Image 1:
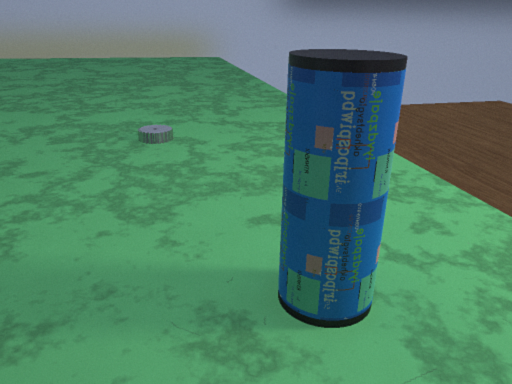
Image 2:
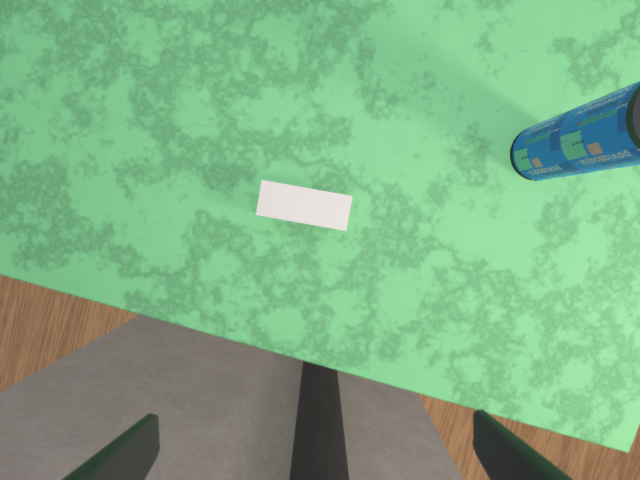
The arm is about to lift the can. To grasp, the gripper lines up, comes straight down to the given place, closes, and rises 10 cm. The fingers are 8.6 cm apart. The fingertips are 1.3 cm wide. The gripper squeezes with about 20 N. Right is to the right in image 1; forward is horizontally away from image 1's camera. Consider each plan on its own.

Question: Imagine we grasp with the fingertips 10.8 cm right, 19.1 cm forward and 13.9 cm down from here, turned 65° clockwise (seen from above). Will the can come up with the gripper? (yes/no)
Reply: no

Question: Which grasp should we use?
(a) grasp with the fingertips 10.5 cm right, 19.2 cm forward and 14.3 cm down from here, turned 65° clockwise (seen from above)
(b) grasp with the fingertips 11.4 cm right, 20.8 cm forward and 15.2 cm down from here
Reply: (b)

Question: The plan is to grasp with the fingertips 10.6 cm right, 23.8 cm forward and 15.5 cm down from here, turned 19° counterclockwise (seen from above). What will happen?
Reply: A finger catches its edge, and pushes it aside.

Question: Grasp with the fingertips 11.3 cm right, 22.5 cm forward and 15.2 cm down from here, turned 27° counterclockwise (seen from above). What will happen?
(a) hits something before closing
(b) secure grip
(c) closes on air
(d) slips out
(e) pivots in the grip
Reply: b

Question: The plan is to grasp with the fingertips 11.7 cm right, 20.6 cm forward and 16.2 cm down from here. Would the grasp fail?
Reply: No

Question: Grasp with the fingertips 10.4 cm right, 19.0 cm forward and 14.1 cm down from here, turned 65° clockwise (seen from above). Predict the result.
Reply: It slips out as the fingers close.
